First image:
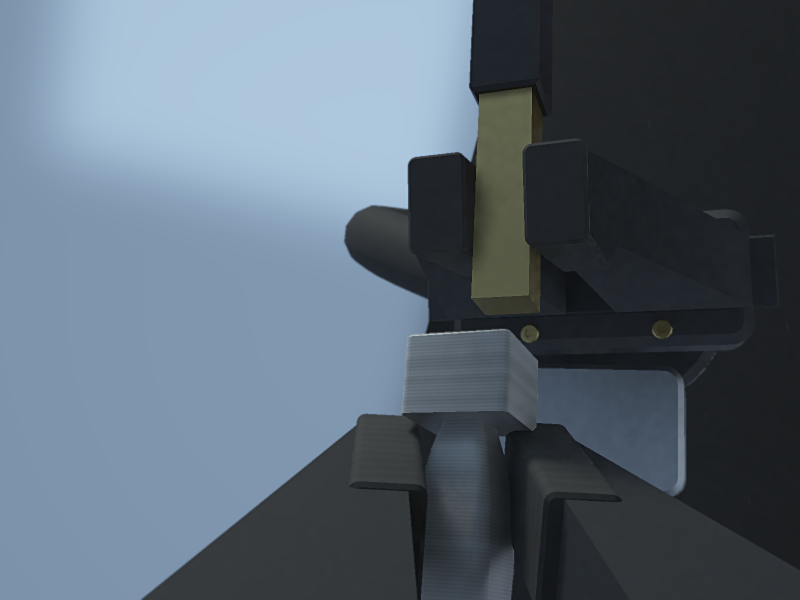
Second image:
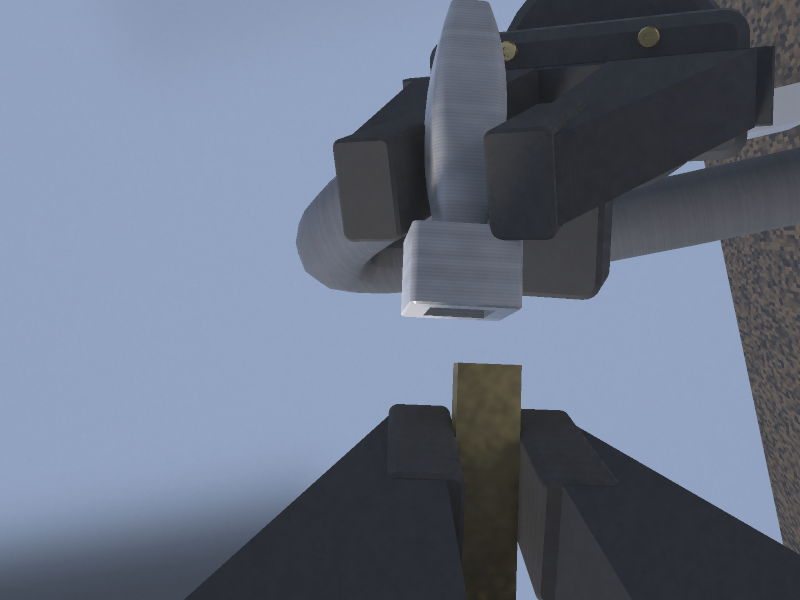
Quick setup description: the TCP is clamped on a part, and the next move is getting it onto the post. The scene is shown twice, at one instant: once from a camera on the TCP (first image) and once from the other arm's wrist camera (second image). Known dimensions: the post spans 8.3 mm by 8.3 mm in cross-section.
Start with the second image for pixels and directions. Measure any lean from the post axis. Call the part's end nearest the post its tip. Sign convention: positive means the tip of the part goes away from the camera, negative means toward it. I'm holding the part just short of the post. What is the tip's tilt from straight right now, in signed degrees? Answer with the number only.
-3.1

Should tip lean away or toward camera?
away

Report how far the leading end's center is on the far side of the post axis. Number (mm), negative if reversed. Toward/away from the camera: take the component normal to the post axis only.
2.2

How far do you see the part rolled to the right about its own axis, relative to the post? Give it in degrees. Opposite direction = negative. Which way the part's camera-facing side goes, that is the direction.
4.4

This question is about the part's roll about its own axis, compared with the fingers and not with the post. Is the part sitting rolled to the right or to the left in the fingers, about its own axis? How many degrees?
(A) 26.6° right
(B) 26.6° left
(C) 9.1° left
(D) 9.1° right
A

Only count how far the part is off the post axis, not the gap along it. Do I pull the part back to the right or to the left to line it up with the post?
right

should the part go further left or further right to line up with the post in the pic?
further right
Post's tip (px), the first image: (506, 305)
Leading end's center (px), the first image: (474, 348)
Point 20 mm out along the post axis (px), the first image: (502, 444)
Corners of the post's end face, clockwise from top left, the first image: (471, 298), (528, 295), (540, 312), (485, 315)
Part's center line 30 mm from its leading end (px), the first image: (463, 570)
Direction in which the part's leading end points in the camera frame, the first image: [0.08, -0.93, 0.35]
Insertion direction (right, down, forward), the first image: [0.06, -0.95, 0.30]
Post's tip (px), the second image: (486, 364)
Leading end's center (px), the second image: (458, 313)
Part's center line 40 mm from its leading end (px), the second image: (466, 40)
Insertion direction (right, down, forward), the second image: [-0.04, 1.00, -0.09]
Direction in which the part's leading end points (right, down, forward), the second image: [-0.04, 0.99, -0.14]
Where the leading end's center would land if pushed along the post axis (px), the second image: (456, 363)
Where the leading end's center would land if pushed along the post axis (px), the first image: (476, 301)

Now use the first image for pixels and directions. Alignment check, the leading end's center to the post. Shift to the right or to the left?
Right

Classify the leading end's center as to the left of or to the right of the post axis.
Left
